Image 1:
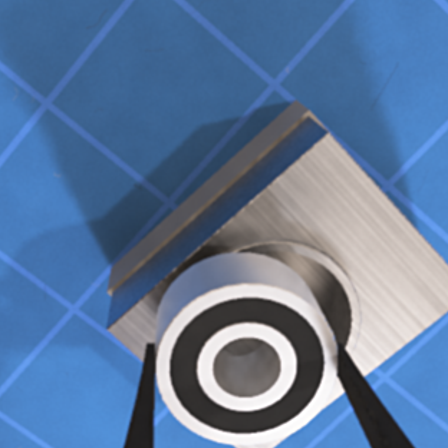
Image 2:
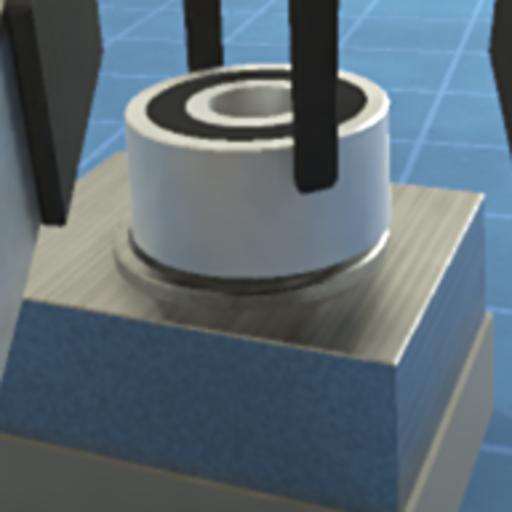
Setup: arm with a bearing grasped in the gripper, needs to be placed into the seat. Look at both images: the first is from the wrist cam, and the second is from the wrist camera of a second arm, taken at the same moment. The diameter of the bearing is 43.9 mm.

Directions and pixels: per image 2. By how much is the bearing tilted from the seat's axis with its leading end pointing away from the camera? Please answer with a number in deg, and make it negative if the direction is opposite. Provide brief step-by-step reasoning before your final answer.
Leading end at [261, 216]
20 mm back along its center line: [256, 102]
If it were straight, that would be at [256, 102]
The difference has a component of 0.3 px away from the camera
At about 1.96 px/mm, that's 0.3 / 1.96 = 0.2 mm
Its tail end leans asin(0.2 / 20) = 1° that way, so its leading end points towards the camera
=> -1
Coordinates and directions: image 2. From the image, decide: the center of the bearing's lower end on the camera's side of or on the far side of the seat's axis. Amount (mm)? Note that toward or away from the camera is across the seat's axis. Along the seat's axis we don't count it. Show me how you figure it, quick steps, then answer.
Image 2: leading end at [261, 216], seat at [251, 225]
Image 1: leading end at [237, 328], seat at [272, 325]
Let g be the gap along the axis, d the offset away from image 2's camera, and s the offset to the right in image 2
s ≈ 1.9 mm
In image 2 it looks 1.4 mm out along the axis: 0.91 g + 0.42 d = 1.4
In image 1 it looks -9.2 mm across the axis (right is positive): 0.75 d - 0.66 s = -9.2
Solving: g = 6.4 mm, d = -10.6 mm
=> Camera's side, 10.6 mm
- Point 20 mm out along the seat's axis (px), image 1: [284, 362]
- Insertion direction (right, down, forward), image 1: [0.00, -0.30, 0.95]
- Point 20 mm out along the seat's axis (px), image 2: [246, 118]
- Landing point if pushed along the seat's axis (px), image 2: [262, 251]
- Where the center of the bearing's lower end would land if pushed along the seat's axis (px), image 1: [234, 317]
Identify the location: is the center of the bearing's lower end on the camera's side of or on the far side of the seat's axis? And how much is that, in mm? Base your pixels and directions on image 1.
Camera's side, 5.1 mm
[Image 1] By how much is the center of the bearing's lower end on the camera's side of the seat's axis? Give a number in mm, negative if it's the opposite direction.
5.1
